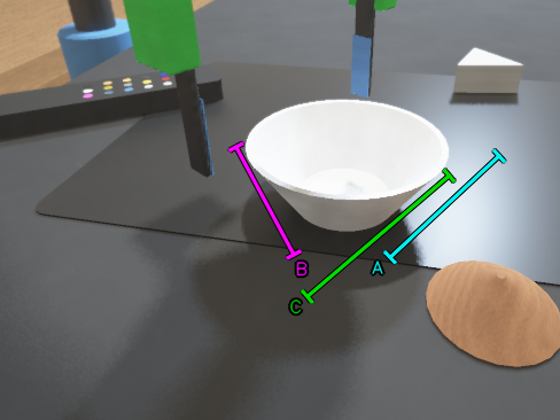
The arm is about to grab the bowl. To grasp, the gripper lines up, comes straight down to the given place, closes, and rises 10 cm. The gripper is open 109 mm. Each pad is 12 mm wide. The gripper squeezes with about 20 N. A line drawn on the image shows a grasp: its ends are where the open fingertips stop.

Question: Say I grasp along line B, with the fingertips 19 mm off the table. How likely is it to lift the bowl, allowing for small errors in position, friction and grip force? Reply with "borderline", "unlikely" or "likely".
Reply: unlikely
